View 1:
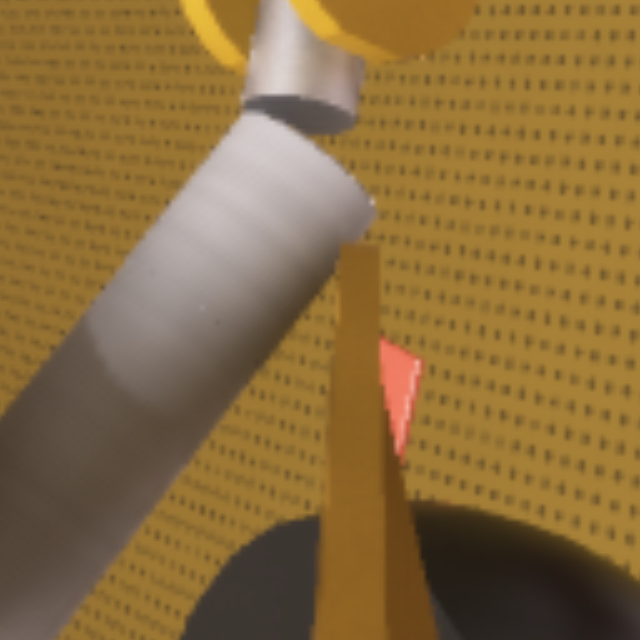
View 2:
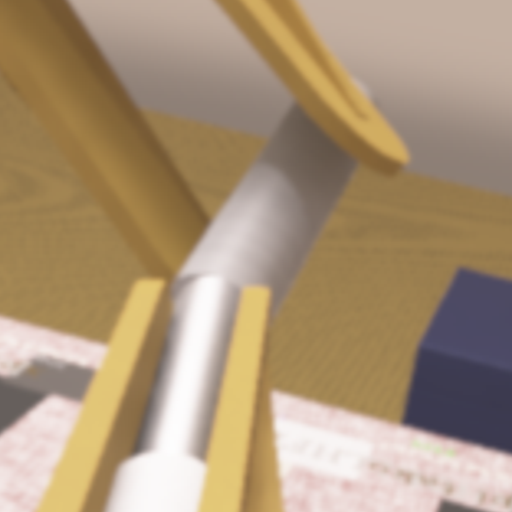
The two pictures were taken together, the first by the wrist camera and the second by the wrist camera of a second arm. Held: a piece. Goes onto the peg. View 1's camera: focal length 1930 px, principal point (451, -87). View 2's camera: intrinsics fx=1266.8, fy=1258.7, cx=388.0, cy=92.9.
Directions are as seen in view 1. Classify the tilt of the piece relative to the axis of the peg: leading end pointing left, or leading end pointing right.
right

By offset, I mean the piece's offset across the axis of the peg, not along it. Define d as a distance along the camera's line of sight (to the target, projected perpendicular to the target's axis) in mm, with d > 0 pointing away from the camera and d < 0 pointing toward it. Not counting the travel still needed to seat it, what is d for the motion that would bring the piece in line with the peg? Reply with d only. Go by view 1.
-1.6

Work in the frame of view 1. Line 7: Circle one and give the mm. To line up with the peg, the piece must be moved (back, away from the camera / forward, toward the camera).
Forward, toward the camera, 1.6 mm
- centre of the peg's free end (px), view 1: (298, 115)
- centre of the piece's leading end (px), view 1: (311, 163)
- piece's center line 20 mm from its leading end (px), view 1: (151, 368)
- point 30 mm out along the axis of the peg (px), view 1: (236, 503)
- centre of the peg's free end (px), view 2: (212, 309)
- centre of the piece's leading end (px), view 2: (217, 312)
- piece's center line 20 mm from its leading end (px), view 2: (280, 208)
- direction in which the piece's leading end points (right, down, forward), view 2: [-0.34, 0.60, -0.72]
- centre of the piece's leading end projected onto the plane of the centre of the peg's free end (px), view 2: (214, 325)
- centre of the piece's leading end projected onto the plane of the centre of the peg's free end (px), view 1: (317, 125)

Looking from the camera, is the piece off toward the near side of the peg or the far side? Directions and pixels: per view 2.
Far side

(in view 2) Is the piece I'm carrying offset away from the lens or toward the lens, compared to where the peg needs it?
It's offset away from the lens.
